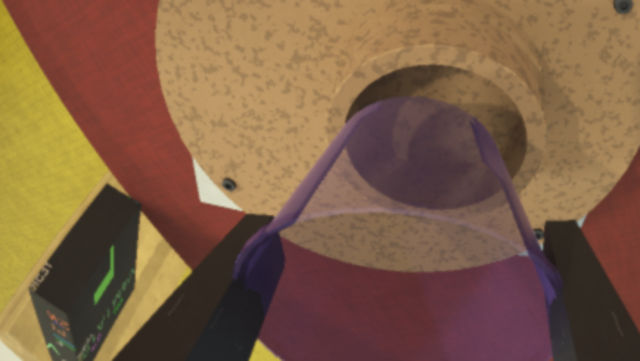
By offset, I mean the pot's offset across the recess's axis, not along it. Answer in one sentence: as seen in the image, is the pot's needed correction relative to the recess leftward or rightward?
Its needed correction is rightward.
